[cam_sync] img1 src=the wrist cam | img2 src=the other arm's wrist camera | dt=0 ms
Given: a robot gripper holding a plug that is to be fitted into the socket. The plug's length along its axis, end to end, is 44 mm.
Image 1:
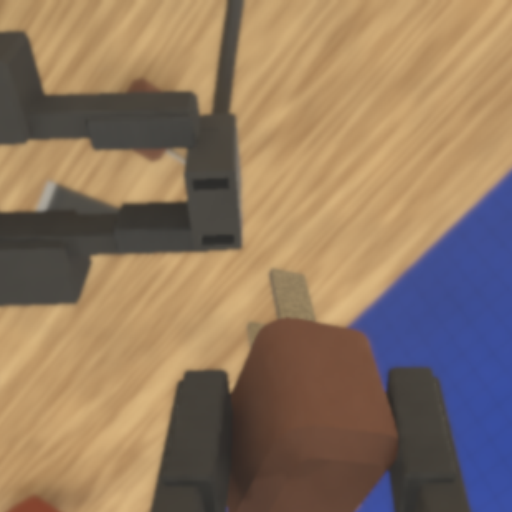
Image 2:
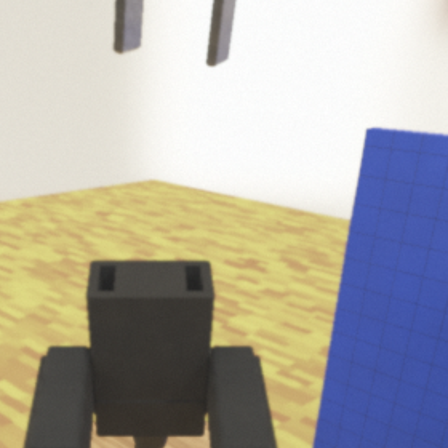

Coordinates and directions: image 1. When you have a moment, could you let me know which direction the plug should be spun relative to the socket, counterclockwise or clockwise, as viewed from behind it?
Counterclockwise
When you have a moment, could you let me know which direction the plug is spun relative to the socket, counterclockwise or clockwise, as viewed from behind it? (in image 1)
Clockwise
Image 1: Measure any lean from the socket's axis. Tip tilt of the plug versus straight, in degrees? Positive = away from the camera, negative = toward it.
-4°
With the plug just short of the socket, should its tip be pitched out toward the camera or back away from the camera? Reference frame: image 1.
Back away from the camera
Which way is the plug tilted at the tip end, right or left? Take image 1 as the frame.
Left
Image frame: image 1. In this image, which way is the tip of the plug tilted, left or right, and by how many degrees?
Left, 5 degrees
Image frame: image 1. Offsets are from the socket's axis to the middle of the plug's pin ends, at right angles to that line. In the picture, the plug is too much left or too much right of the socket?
Too much right
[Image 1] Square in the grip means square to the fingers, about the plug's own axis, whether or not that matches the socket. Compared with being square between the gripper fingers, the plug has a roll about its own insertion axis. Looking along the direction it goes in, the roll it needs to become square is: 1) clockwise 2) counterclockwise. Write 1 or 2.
2
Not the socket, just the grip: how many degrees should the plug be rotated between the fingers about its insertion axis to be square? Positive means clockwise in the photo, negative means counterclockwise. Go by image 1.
-22°
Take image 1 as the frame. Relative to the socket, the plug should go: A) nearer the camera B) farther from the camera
A
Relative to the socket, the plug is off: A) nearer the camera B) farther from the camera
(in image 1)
B
